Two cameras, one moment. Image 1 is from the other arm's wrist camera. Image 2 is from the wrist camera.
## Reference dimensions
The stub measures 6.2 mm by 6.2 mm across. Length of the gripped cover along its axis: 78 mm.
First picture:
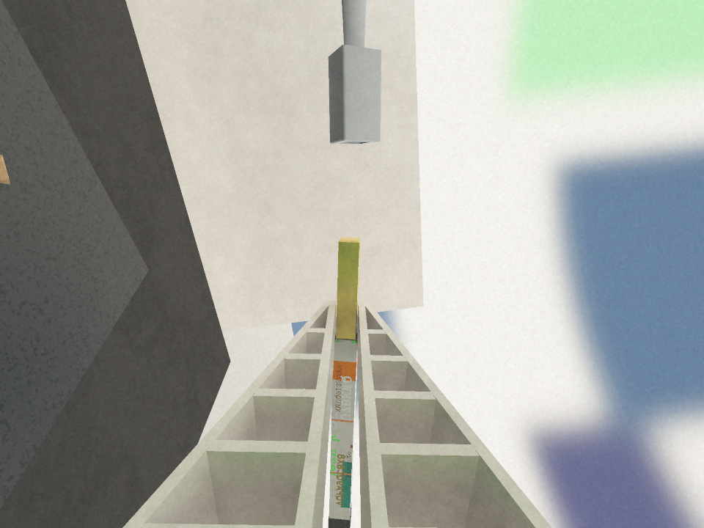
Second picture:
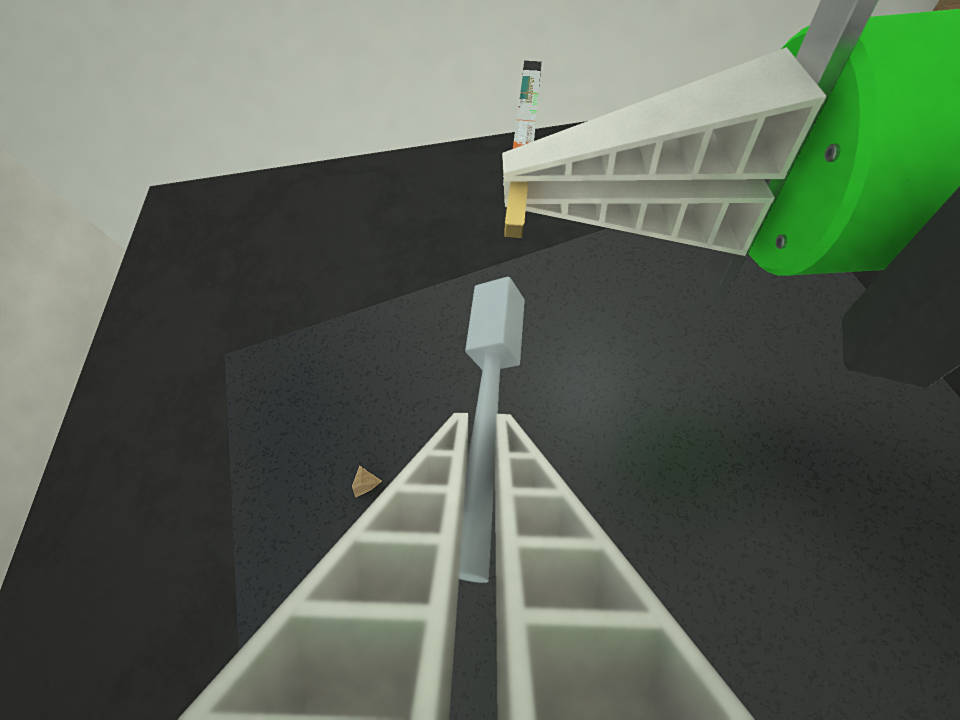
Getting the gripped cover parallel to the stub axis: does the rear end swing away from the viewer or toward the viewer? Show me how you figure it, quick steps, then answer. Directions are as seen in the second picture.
If it were straight, the gripped cover would be seen about 47° from end-on
It's seen about 50° from end-on
Its rear end leans 50 - 47 = 3° away from the viewer, so its leading end points toward the viewer
=> toward

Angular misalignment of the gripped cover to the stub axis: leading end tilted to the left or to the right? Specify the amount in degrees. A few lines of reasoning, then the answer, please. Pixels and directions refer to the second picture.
Leading end at x=499, y=292
50 mm back along its center line: x=482, y=452
If it were straight, that would be at x=480, y=449
The difference has a component of 2.5 px to the right
At about 4.21 px/mm, that's 2.5 / 4.21 = 0.6 mm
Its rear end leans asin(0.6 / 50) = 1° that way, so its leading end points to the left
=> 1 degree left

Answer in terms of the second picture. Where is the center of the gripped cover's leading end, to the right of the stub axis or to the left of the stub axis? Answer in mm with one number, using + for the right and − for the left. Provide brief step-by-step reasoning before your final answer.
Leading end at x=499, y=292, stub at x=513, y=231
Gap along the axis ≈ 27.8 mm
Pushed straight on, it lands at x=507, y=229
Its miss has a component of 6.3 px to the left
Scale that way ≈ 3.05 px/mm
Offset = 6.3 / 3.05 = 2.1 mm
=> -2.1

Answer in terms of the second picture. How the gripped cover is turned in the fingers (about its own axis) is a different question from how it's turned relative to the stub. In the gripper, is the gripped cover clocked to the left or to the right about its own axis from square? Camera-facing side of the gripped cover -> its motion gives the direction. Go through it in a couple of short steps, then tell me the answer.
Across its leading end, its midline runs from x=482, y=297 to x=517, y=288
Square in the fingers, that would run from x=480, y=290 to x=519, y=294
So it's rolled about 29° to the left
=> left

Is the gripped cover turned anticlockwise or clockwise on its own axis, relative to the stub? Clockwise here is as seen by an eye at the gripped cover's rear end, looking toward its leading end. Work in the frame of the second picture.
anticlockwise

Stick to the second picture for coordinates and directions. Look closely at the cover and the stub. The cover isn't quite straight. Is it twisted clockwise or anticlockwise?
anticlockwise

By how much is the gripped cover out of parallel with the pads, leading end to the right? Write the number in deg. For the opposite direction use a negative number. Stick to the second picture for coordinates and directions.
4
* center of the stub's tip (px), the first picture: x=349, y=238
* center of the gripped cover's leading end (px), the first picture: x=354, y=142
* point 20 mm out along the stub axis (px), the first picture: x=352, y=170
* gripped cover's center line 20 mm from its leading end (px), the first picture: x=354, y=65
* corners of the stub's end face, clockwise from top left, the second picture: x=506, y=224, x=522, y=225, x=521, y=237, x=505, y=236
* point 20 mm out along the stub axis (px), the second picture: x=508, y=274
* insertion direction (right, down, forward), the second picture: [0.12, -0.82, 0.56]
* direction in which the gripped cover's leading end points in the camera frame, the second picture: [0.11, -0.84, 0.53]
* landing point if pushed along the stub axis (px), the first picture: x=351, y=237
